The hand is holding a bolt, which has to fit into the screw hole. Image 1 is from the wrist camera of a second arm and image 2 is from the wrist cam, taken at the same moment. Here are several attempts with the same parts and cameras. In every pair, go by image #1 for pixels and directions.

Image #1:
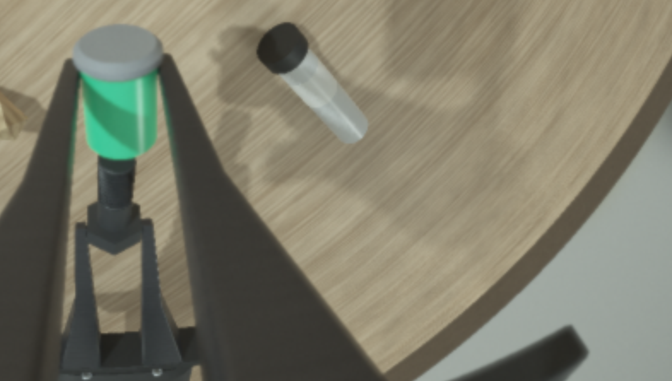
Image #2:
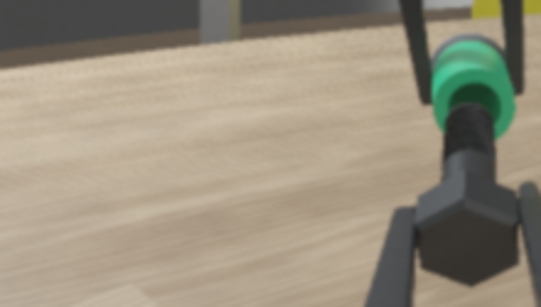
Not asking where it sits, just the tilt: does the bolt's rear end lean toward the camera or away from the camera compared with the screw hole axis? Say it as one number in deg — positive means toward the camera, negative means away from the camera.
-9

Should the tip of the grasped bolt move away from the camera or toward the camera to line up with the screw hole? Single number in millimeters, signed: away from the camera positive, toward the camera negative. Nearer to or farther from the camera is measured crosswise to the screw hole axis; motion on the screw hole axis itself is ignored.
0

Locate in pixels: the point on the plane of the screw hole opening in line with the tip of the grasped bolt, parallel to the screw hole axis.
(115, 134)

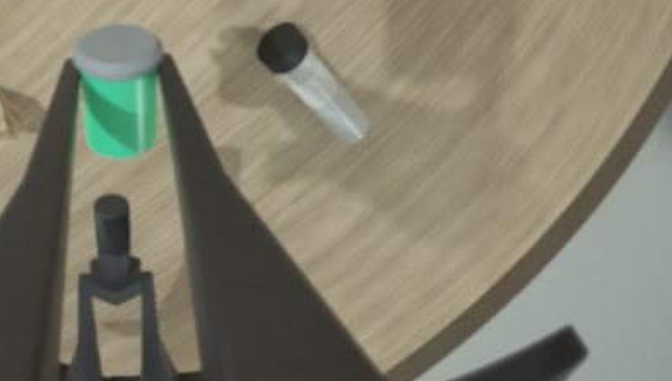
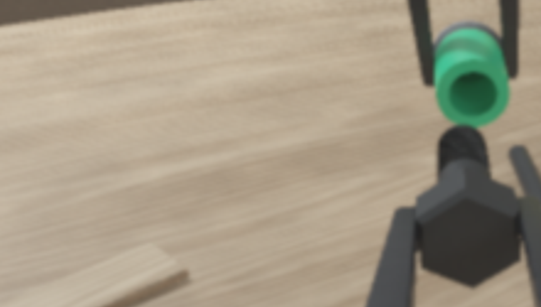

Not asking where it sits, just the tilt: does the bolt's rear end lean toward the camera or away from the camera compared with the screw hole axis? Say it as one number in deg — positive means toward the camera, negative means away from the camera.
+4

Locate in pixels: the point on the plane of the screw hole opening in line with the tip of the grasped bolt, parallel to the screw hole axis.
(107, 135)

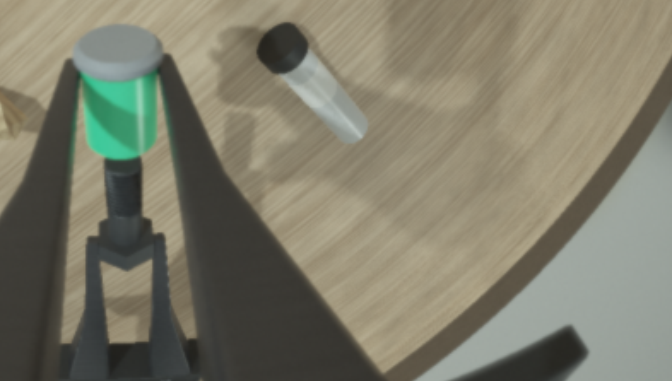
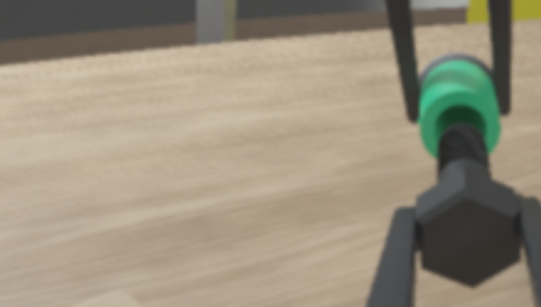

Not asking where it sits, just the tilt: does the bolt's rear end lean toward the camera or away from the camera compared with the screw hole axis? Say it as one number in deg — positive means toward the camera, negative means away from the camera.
0

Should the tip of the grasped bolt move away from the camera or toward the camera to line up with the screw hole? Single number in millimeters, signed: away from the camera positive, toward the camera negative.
0

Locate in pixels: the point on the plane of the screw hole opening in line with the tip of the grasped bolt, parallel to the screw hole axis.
(121, 134)

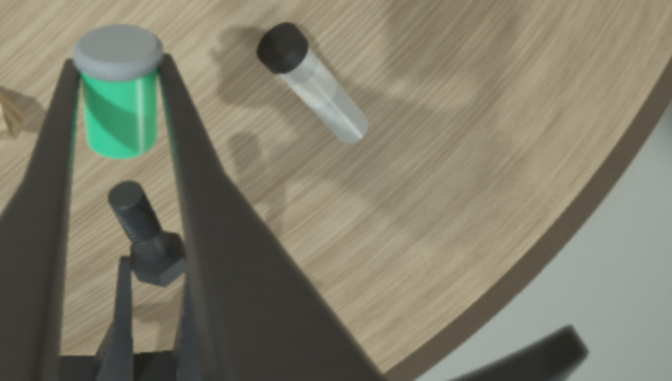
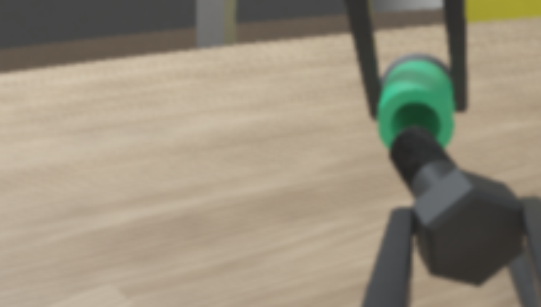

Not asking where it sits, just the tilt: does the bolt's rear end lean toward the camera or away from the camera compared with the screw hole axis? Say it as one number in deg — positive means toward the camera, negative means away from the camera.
-2

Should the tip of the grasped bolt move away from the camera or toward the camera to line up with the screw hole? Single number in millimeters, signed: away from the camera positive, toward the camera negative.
+3

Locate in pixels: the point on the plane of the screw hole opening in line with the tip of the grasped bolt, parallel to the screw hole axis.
(122, 141)

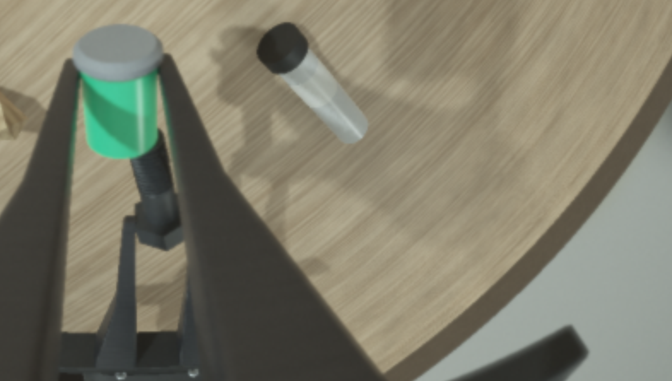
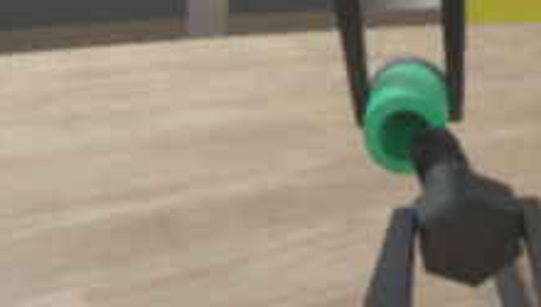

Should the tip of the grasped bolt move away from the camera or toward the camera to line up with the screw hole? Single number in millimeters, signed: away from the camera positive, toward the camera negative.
-2

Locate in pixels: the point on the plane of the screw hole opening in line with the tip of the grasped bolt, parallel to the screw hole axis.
(144, 128)

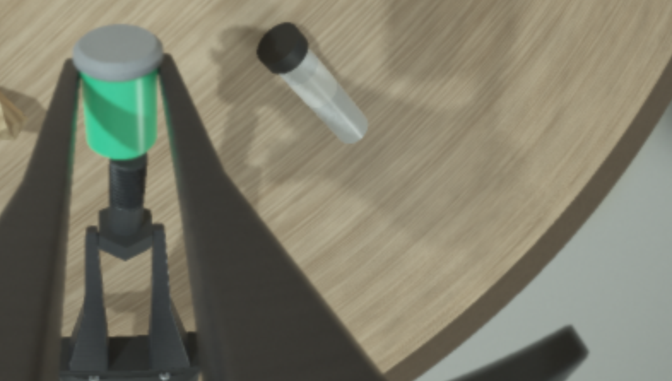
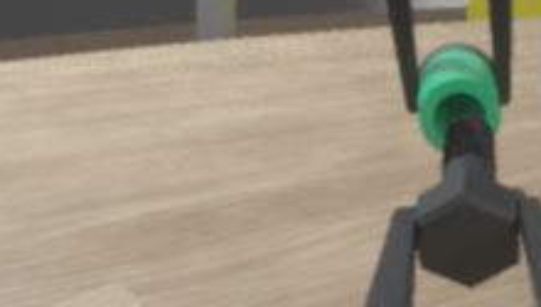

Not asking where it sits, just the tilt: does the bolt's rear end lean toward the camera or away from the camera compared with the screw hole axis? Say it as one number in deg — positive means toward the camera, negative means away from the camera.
-4

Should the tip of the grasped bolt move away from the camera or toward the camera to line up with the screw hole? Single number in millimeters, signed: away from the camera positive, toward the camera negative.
-1

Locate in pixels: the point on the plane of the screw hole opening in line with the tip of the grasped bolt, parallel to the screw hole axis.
(127, 131)
